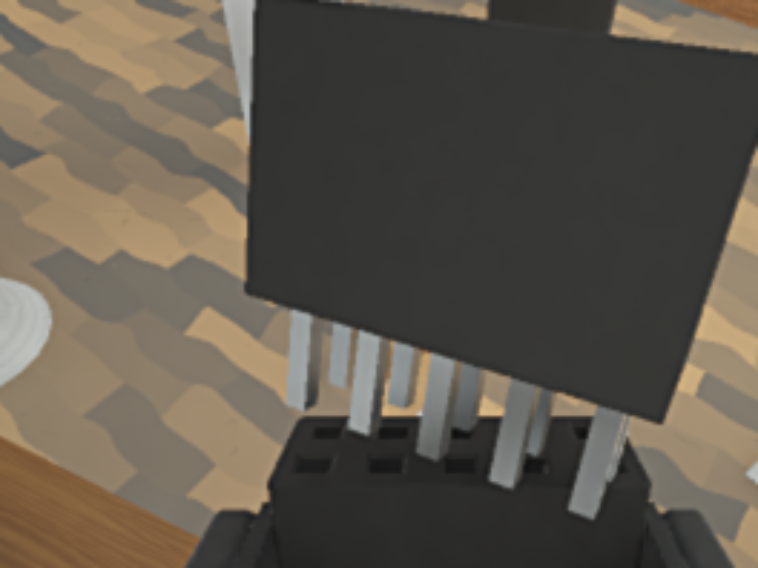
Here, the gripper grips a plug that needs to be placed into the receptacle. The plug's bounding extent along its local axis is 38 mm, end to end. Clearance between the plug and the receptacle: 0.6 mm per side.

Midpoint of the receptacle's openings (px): (458, 446)
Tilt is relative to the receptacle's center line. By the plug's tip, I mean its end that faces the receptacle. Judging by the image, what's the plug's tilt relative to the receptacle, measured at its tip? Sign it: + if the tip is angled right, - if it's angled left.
-9°
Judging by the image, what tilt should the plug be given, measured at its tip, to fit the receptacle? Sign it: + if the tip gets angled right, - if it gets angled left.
9°
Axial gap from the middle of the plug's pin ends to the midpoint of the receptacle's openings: 3.8 mm
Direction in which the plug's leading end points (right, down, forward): [-0.16, 0.90, 0.40]
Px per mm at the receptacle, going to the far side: 4.1
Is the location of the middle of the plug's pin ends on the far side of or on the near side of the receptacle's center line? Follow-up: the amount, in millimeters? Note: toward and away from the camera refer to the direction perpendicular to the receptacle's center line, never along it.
5.1 mm to the near side
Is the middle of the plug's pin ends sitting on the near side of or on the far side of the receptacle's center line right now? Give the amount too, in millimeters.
5.1 mm to the near side
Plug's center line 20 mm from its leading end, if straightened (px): (447, 250)
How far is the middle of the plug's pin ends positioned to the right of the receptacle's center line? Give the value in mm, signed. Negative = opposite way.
-1.1
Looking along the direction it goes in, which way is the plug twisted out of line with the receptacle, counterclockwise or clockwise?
It's twisted 25° clockwise out of line.
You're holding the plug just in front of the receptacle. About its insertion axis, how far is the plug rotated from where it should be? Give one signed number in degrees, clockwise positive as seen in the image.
+25°
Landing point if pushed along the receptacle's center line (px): (448, 468)
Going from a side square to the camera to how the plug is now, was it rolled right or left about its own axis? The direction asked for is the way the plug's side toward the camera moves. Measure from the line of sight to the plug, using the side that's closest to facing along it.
Left
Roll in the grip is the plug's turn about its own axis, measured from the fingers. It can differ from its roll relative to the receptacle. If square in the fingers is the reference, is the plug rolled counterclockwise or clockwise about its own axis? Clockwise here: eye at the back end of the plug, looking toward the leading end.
Counterclockwise
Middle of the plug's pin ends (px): (448, 437)
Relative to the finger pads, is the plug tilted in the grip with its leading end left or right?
Left
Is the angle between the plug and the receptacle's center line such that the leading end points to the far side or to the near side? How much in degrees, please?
0°
